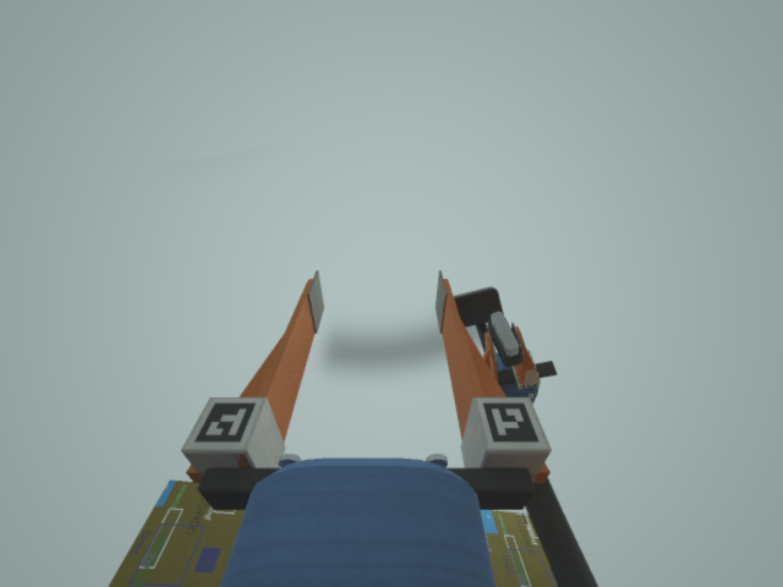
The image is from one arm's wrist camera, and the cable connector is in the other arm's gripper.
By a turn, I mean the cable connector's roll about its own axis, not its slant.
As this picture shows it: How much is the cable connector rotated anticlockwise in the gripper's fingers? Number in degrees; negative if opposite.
+8
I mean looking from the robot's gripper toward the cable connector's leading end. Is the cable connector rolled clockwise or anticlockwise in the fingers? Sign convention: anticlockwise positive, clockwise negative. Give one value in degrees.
-8
